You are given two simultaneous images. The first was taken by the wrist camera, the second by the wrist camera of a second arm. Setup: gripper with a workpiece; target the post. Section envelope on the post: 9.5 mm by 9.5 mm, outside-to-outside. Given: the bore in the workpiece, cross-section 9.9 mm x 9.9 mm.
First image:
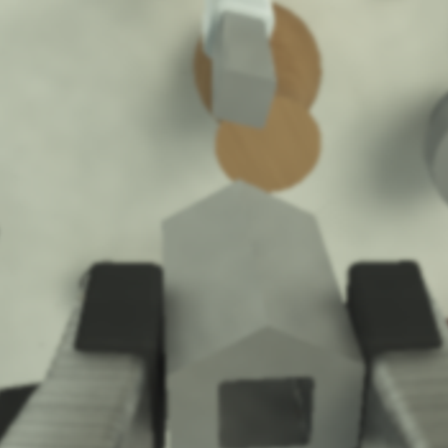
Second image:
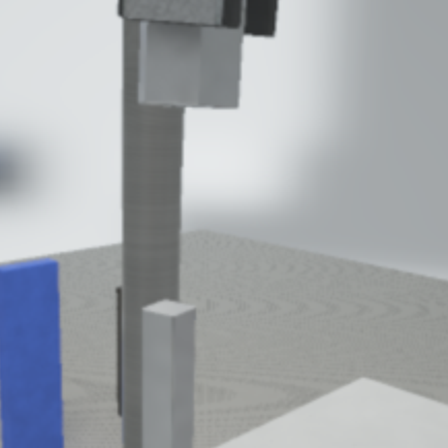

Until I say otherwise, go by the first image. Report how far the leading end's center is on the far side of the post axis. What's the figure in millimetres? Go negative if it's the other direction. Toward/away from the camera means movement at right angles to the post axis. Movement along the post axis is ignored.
4.7
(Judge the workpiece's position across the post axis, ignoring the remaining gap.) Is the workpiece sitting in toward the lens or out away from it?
out
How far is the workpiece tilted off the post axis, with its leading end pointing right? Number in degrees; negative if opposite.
-3
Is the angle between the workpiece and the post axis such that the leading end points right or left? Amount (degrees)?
Left, 3°
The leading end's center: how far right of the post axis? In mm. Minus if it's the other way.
-2.7
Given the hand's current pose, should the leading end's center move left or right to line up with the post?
Right
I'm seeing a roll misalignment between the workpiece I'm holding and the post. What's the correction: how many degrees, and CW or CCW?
15° CW
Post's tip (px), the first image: [244, 99]
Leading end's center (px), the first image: [238, 255]
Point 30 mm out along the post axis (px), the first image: [251, 170]
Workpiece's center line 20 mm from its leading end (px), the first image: [252, 339]
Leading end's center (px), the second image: [187, 106]
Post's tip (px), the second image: [169, 307]
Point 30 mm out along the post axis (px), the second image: [170, 181]
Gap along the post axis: 46.9 mm
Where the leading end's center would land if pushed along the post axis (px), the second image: [184, 312]
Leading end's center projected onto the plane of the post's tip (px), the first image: [231, 125]
